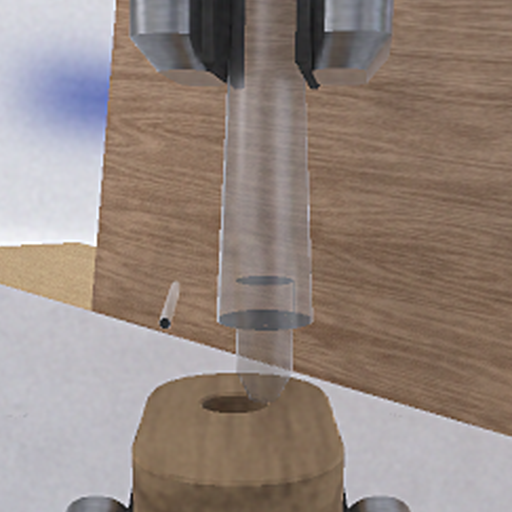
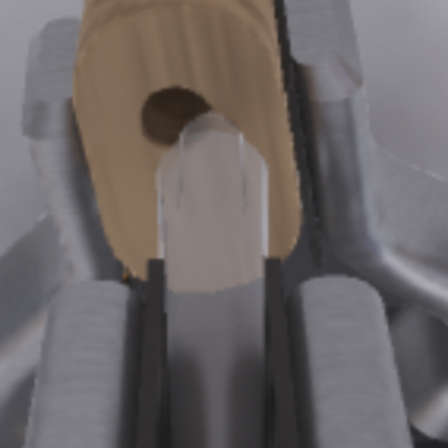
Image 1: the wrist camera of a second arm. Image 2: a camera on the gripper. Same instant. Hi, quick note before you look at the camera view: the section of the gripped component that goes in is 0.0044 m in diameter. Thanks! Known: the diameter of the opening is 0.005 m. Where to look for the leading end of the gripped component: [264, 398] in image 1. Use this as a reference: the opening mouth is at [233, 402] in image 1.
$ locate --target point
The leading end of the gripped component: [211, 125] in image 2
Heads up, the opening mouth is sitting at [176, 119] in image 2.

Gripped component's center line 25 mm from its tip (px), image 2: [216, 380]
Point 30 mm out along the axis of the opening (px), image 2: [168, 442]
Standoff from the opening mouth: 0.5 mm
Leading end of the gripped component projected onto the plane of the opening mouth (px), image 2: [211, 121]
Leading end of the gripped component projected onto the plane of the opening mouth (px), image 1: [263, 404]
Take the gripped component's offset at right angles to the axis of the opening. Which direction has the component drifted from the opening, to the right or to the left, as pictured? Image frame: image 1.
It has drifted to the right.
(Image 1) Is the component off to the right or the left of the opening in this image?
The right
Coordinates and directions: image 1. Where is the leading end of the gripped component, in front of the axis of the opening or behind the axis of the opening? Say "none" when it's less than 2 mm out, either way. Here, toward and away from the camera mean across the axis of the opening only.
none
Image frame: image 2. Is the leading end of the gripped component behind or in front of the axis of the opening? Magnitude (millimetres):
Behind, 0.2 mm
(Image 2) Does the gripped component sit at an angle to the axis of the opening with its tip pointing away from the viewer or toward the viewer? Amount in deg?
0 deg
